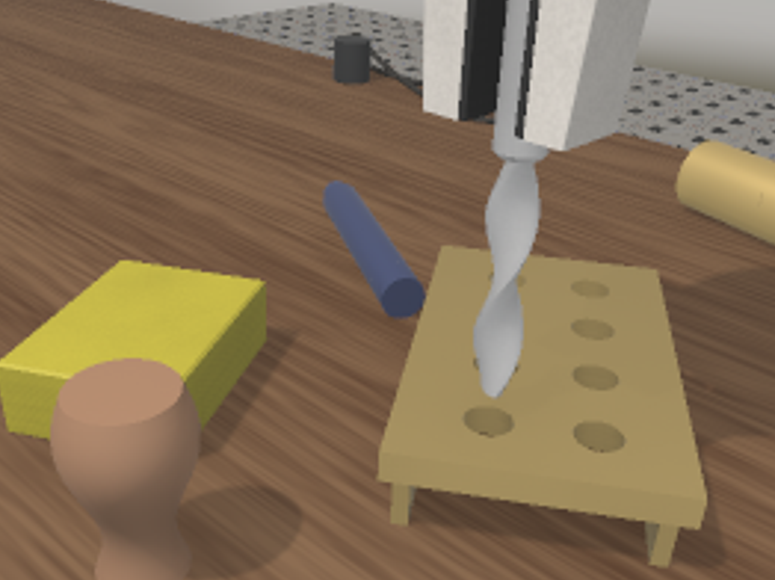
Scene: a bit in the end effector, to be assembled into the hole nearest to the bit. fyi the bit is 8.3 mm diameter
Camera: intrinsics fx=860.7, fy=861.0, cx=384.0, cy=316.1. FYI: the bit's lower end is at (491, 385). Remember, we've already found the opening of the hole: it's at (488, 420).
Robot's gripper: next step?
Tilt the bit's rear end 4 degrees nearer to the camera, pivoting on its leading end. Move the bit 2.4 mm nearer to the camera. Then slide it straight in.
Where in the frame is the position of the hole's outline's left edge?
(463, 417)
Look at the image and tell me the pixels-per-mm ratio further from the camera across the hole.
3.4
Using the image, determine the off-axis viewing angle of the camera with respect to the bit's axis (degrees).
61
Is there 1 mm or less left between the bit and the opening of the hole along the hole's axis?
no
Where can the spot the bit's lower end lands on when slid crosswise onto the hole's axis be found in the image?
(491, 393)
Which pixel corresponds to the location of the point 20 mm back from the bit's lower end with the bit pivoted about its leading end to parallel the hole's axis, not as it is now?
(504, 279)
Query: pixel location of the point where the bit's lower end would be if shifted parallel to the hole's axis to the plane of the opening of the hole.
(488, 412)
